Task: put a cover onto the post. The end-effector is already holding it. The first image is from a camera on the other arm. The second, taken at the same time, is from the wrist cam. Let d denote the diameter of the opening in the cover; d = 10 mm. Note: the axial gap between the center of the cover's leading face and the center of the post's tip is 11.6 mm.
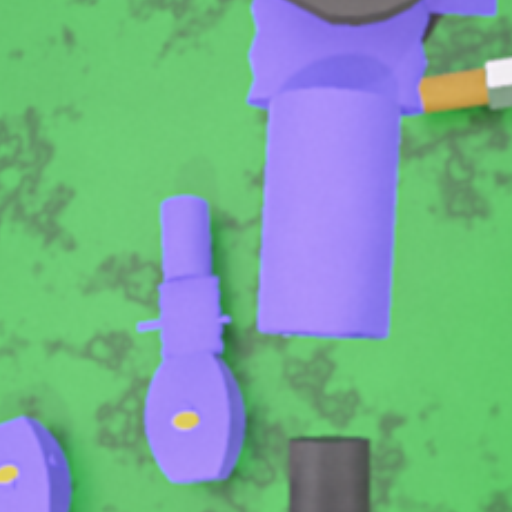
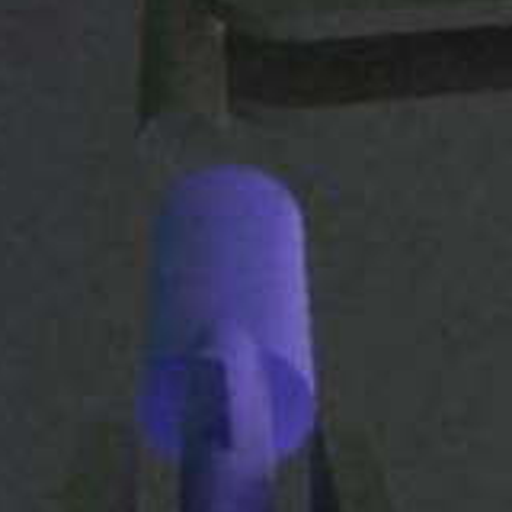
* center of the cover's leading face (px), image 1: (323, 335)
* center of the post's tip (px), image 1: (329, 438)
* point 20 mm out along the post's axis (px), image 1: (328, 261)
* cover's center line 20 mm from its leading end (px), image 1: (333, 149)
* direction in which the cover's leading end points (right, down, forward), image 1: [-0.05, 1.00, 0.01]
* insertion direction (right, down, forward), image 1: [0.00, 1.00, 0.02]
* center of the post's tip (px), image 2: (181, 148)
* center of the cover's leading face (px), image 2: (226, 226)
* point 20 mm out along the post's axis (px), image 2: (179, 283)
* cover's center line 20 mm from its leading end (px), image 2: (226, 371)
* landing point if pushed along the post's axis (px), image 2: (224, 151)
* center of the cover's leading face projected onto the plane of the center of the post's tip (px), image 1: (323, 442)
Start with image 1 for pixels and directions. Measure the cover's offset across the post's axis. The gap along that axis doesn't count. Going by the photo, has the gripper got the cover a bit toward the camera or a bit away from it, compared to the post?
A bit toward the camera, 4.3 mm.
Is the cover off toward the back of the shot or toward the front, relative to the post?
Toward the front
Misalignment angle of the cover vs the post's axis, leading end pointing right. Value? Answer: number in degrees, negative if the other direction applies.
-3
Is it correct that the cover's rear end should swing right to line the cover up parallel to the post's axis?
no
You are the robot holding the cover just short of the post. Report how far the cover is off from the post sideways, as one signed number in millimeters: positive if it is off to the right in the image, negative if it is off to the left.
-0.7 mm
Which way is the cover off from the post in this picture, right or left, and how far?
Left, 0.7 mm
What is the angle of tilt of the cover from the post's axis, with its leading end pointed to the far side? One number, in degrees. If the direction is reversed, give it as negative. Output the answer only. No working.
-1
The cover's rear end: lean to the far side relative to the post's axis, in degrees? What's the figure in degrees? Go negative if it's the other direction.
1
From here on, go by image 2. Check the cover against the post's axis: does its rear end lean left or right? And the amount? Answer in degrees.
1° left
